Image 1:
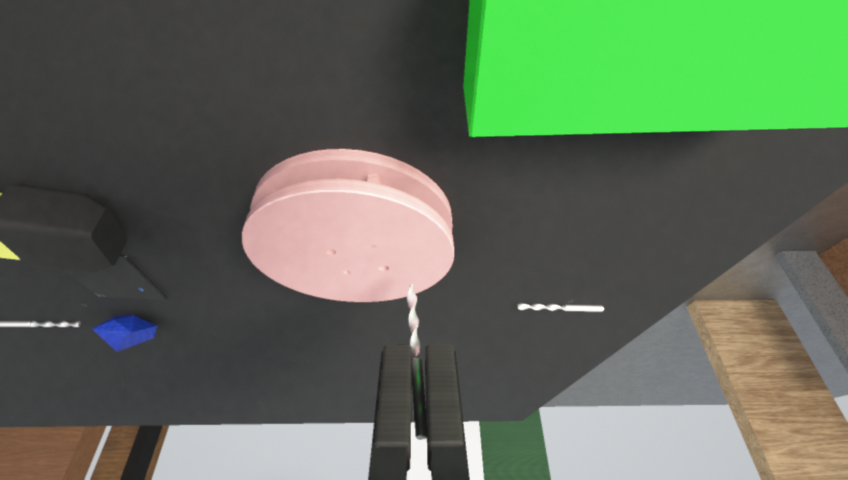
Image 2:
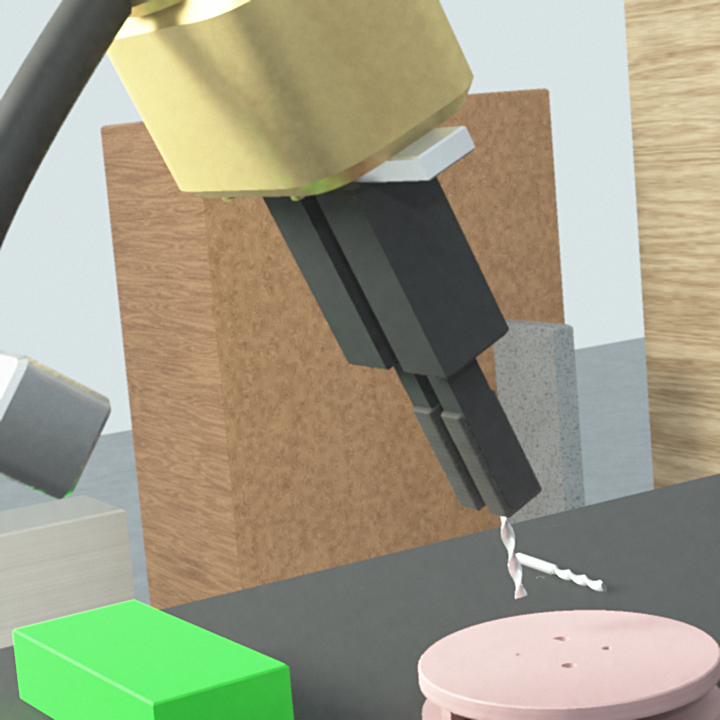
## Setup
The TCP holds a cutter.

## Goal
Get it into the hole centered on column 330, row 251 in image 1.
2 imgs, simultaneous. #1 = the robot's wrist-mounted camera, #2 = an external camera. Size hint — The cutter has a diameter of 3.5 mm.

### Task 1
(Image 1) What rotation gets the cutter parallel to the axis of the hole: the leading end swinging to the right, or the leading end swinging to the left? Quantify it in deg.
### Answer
right, 3°
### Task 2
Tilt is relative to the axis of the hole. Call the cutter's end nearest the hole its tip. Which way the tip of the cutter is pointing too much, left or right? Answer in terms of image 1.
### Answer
It points too much to the left.
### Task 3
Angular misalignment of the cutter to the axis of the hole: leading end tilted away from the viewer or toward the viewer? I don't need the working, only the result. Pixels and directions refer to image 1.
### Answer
away
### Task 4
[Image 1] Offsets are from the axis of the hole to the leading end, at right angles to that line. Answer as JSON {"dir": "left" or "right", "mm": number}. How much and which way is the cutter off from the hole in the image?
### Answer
{"dir": "right", "mm": 29.4}
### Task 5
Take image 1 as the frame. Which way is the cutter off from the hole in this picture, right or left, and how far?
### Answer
Right, 29.4 mm
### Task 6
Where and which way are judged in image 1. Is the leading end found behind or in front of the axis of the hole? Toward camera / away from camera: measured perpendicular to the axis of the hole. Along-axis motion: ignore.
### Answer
behind
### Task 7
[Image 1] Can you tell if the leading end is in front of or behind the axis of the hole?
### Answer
behind
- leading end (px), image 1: (411, 286)
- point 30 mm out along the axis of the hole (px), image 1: (318, 333)
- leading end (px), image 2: (521, 596)
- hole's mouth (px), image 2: (569, 665)
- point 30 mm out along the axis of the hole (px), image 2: (560, 546)
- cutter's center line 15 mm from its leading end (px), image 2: (509, 541)
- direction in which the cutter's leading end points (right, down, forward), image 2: [0.22, 0.97, 0.14]
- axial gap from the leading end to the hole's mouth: 10.1 mm
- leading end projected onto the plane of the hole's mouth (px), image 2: (523, 633)
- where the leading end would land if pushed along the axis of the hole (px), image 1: (411, 262)
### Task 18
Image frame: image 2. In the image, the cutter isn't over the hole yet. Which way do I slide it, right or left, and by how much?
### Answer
Right, 10.8 mm
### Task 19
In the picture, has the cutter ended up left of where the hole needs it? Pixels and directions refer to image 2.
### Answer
Yes
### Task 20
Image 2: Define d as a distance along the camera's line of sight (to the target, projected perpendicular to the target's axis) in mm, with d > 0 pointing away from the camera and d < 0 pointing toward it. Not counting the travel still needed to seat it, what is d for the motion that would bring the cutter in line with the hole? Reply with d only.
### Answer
-27.6
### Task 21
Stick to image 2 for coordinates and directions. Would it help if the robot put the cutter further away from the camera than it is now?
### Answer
No
